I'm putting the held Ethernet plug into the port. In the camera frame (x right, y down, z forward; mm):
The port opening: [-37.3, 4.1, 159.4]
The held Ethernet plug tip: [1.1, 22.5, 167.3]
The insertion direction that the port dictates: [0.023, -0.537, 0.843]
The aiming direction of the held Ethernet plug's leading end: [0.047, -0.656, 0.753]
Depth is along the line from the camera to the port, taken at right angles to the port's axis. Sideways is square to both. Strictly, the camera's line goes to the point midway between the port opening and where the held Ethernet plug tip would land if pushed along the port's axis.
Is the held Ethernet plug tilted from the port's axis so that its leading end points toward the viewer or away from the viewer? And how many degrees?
toward, 9°
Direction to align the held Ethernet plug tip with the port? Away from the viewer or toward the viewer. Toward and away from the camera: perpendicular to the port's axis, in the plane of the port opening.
toward
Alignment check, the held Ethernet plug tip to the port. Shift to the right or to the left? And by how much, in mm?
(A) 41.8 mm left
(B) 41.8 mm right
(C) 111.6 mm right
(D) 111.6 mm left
A
